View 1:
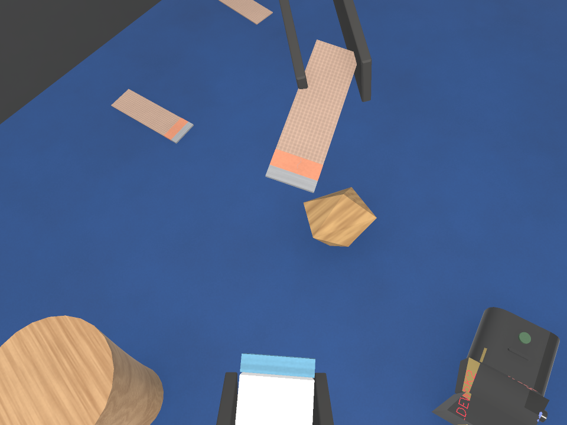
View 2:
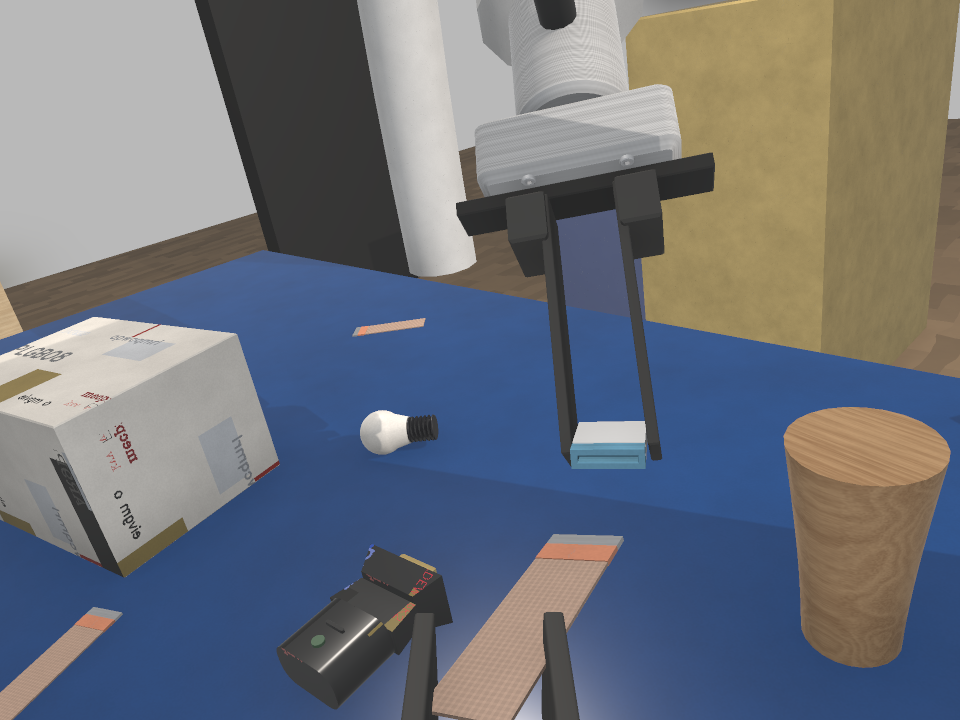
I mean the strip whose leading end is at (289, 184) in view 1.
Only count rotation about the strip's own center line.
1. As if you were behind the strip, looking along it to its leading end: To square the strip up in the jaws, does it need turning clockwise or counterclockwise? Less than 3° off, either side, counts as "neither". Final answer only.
Clockwise

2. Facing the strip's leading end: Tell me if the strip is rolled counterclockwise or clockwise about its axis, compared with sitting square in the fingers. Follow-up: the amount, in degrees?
Clockwise, 15.2°

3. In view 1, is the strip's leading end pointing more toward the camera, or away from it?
Toward

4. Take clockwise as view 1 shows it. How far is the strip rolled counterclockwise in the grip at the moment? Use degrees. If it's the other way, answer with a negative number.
-15.2

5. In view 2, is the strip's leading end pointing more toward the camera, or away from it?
Away
